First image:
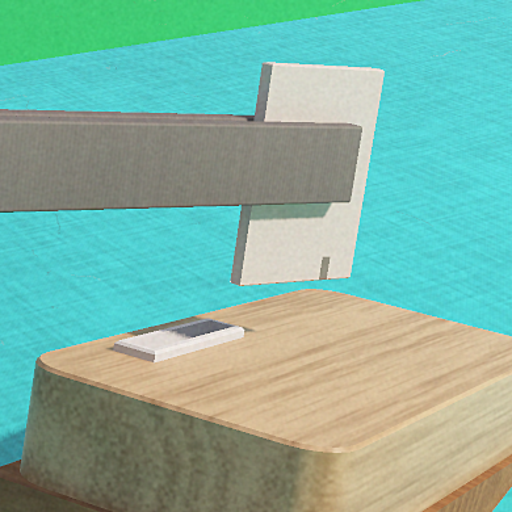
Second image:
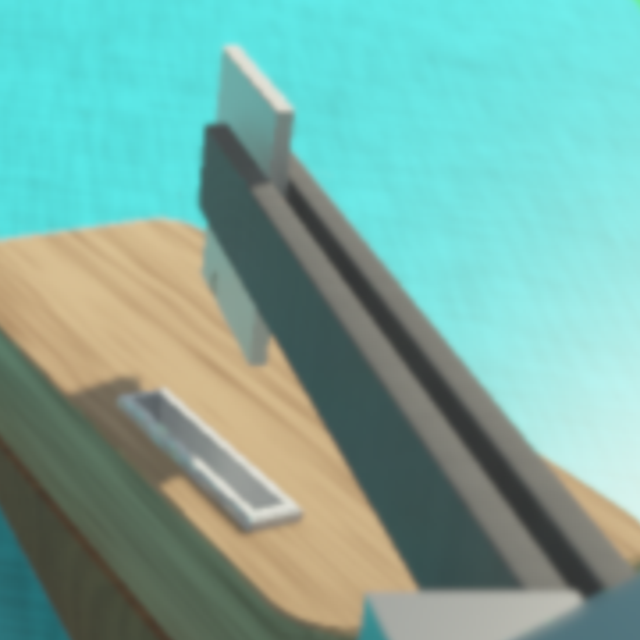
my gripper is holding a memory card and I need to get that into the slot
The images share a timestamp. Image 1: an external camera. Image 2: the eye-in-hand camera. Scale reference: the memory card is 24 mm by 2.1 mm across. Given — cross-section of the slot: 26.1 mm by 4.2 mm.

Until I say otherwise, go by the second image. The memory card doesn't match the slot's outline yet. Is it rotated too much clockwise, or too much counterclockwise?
It's rotated too much clockwise.

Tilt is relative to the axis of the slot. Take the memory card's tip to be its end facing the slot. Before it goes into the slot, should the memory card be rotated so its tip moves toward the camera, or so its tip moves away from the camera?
It should be rotated so its tip moves toward the camera.

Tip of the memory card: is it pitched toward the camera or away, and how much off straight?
Away, 2°

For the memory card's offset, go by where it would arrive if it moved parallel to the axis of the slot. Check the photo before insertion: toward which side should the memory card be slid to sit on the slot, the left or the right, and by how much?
The left, 1.9 mm

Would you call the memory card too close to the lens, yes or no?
No

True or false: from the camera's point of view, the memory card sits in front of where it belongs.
False

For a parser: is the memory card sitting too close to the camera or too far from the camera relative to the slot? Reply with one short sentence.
It is too far from the camera.
